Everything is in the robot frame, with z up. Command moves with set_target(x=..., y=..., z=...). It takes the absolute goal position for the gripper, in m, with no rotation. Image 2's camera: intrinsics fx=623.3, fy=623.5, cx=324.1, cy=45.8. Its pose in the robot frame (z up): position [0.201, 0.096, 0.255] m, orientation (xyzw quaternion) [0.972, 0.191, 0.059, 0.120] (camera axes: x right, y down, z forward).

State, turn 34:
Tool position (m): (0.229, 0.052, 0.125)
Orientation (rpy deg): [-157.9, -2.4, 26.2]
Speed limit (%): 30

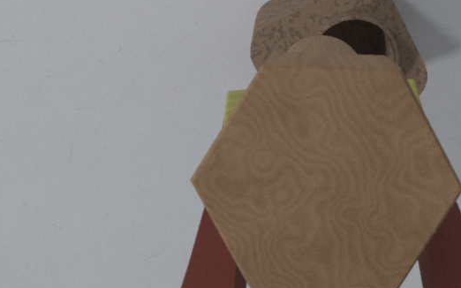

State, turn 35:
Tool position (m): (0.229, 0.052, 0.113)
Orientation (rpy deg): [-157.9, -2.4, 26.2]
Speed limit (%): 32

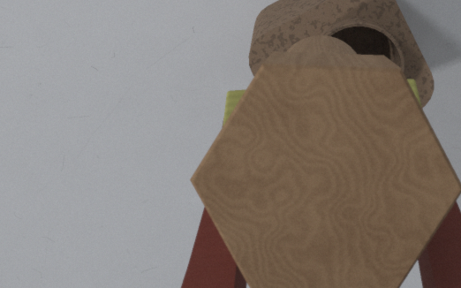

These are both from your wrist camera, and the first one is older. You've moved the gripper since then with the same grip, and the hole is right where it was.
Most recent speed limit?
32%
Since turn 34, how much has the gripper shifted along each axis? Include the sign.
(0.000, 0.000, -0.012)
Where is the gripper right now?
(0.229, 0.052, 0.113)
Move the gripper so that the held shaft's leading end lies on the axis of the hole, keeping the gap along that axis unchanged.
set_target(x=0.242, y=0.058, z=0.113)
